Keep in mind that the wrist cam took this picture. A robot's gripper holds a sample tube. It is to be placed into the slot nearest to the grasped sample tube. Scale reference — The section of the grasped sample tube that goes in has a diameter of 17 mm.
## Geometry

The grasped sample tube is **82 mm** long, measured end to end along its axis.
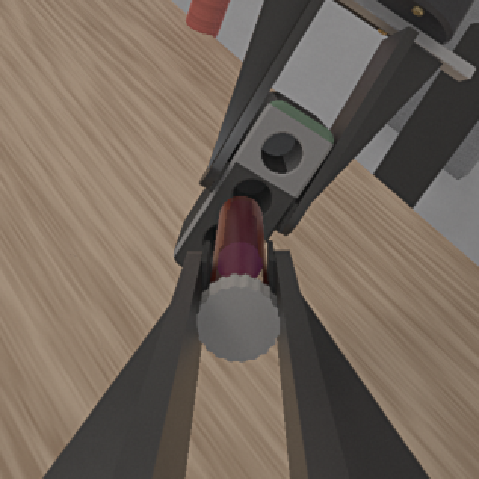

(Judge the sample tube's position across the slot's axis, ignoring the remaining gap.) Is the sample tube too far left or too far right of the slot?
left
